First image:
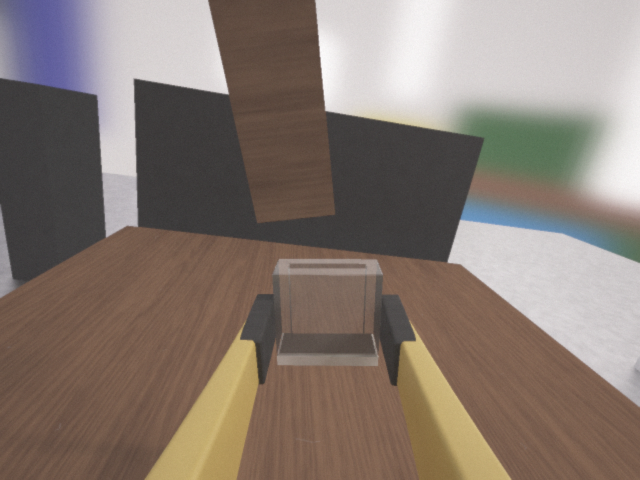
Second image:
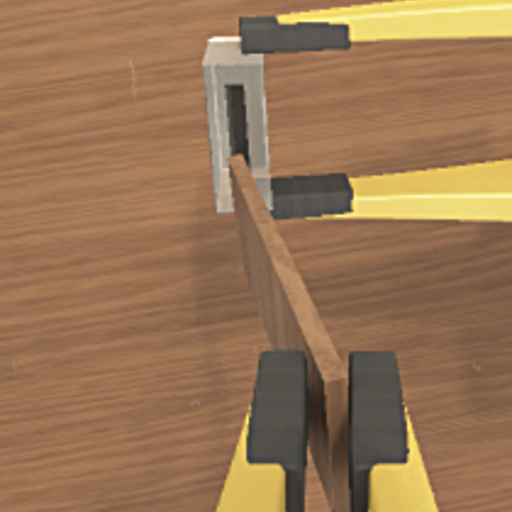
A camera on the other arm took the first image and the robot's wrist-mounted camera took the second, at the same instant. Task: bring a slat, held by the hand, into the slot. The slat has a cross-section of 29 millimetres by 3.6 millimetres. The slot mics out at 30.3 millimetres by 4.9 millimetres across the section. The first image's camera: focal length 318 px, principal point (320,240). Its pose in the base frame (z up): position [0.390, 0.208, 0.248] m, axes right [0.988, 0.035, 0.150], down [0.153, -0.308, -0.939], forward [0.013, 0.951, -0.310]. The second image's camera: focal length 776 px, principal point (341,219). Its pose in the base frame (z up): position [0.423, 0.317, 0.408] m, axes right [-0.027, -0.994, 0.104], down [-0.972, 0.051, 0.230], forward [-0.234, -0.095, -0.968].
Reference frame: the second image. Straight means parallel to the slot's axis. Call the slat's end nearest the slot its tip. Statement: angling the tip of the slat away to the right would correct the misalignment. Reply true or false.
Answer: true
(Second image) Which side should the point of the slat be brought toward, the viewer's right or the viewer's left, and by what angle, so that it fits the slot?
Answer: The viewer's right, 11°
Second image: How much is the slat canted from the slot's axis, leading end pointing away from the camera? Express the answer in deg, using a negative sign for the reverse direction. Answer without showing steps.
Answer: -4
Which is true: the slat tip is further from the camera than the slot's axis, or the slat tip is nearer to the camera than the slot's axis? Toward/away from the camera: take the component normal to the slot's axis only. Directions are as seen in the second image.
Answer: Further
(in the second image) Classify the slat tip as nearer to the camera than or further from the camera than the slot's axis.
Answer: Further
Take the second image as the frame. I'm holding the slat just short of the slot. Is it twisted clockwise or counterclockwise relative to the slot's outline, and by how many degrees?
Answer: Counterclockwise, 3 degrees.
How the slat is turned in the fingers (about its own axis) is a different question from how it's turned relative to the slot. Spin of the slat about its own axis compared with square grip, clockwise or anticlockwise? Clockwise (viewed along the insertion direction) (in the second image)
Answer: Anticlockwise
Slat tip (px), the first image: (296,217)
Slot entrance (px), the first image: (327,266)
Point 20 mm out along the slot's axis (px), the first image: (327,216)
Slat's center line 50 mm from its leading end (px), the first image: (272,65)
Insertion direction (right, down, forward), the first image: [0.01, 0.95, 0.31]
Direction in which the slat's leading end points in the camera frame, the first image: [0.11, 0.87, 0.47]
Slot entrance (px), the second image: (238,140)
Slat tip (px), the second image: (240,208)
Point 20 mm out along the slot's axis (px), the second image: (237,164)
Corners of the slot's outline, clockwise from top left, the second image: (224,84), (244,83), (252,193), (233,194)
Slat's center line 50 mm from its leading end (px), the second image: (287,321)
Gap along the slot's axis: 19.7 mm
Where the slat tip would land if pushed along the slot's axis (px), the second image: (241,182)
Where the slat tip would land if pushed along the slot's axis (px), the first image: (297,266)
